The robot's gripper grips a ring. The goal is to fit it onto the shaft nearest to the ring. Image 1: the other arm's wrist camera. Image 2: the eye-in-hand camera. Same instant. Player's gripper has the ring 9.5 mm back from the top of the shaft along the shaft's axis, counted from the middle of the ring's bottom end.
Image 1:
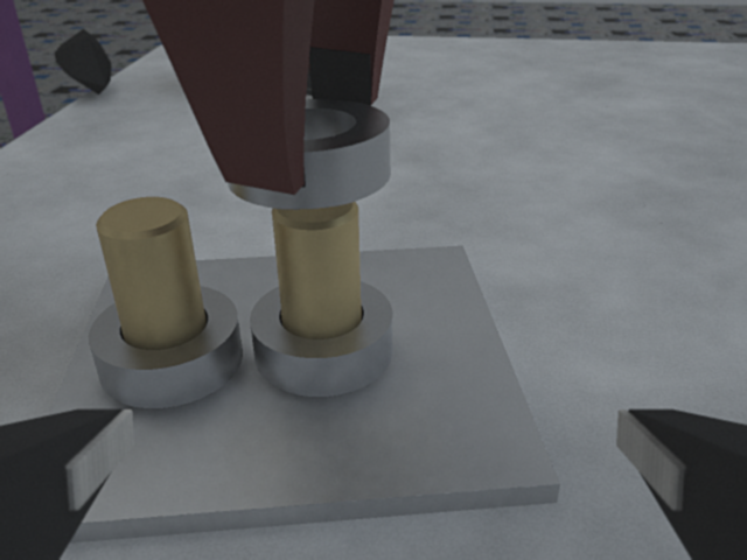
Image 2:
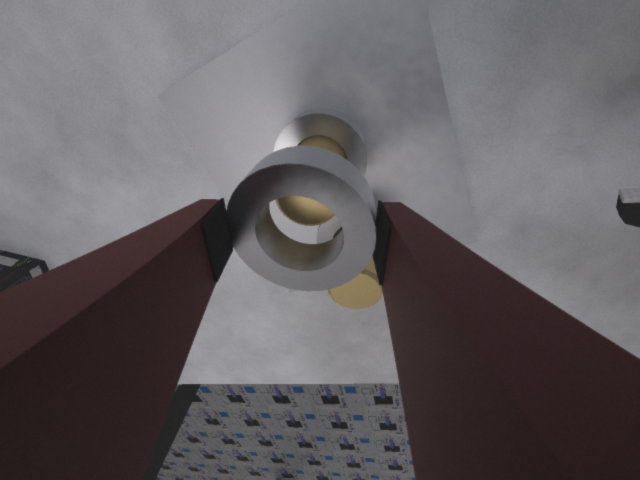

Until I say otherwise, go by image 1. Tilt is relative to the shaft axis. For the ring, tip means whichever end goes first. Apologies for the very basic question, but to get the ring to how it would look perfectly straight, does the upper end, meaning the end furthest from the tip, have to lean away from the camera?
No
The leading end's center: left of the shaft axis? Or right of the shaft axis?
Left
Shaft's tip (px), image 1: (314, 204)
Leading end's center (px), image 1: (309, 176)
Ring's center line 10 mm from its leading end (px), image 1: (306, 140)
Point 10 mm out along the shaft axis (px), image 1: (312, 171)
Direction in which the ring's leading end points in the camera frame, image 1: [0.03, 0.86, 0.51]
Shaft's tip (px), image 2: (306, 198)
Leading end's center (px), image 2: (308, 211)
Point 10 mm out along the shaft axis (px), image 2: (301, 212)
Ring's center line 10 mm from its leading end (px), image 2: (302, 228)
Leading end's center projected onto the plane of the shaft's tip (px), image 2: (312, 199)
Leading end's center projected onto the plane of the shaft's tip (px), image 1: (311, 207)
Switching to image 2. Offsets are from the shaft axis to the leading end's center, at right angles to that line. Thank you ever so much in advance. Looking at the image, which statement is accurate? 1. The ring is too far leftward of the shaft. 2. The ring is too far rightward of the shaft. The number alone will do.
2
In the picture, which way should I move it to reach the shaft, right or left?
left
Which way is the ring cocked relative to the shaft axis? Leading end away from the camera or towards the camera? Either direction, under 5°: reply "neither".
neither
